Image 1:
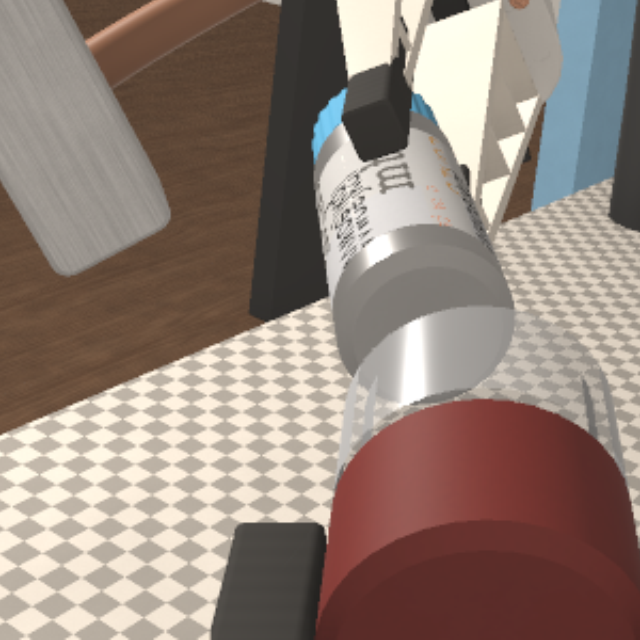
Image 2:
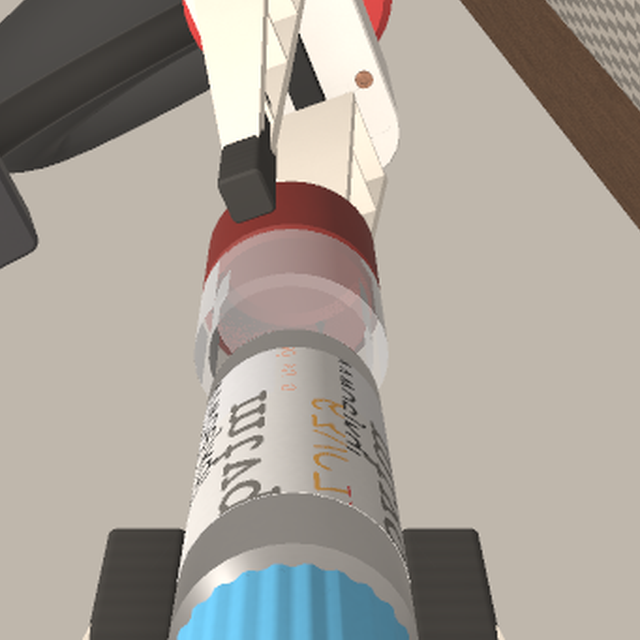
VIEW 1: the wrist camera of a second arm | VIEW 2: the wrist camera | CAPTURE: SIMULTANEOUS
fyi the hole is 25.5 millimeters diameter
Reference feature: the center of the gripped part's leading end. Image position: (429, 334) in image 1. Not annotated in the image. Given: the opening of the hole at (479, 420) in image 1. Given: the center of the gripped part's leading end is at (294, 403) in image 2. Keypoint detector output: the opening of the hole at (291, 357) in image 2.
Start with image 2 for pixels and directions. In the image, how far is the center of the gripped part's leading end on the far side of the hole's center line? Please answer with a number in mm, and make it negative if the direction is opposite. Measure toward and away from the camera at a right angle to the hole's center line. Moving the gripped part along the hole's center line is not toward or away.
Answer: -6.6
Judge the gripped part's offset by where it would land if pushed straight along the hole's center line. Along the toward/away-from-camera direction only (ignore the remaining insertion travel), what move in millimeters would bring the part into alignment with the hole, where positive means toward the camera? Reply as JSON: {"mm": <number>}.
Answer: {"mm": -6.6}
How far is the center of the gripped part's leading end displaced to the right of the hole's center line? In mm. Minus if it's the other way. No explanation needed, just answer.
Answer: 0.4
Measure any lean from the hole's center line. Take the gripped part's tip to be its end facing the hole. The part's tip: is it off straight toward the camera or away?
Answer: Away, by 10°.
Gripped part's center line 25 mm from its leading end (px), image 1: (403, 241)
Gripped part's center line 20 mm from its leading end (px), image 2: (293, 485)
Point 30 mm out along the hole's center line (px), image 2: (290, 497)
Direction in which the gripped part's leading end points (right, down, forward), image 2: [0.00, -0.19, 0.98]
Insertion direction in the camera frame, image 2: [0.00, -0.36, 0.93]
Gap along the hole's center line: 19.6 mm
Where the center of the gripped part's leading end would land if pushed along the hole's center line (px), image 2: (294, 321)
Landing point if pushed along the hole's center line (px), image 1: (425, 441)
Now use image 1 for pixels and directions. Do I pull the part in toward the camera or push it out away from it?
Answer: Pull it in toward the camera, 2.8 mm.
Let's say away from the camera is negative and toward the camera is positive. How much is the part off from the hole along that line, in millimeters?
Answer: -2.8 mm
